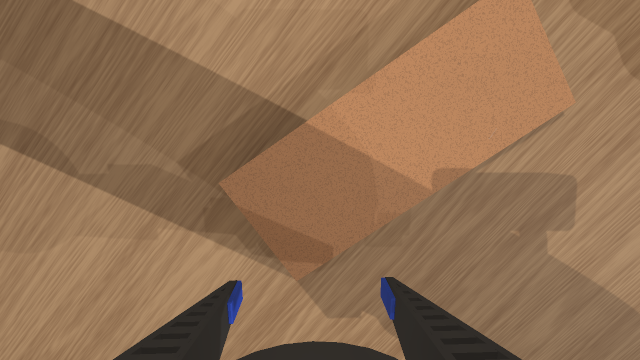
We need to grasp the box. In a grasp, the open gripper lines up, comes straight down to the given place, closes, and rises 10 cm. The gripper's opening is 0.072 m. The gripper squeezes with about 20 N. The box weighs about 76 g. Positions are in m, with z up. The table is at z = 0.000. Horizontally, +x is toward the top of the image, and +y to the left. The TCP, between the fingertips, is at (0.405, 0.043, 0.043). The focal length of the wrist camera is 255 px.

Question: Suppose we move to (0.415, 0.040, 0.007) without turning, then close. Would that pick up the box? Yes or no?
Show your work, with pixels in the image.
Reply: Open fingertips: (260, 241) and (371, 239)
Their height above the table: 0.007 m
Way in: clear.
The fingers overlap it by 0.014 m from their tips.
They meet a corner or a slope.
That's too steep for friction to hold.
Answer: No

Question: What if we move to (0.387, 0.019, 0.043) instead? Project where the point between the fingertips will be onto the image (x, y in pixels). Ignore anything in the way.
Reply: (355, 317)

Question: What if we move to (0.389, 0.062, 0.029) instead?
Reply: (279, 297)

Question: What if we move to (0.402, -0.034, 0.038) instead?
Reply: (451, 284)
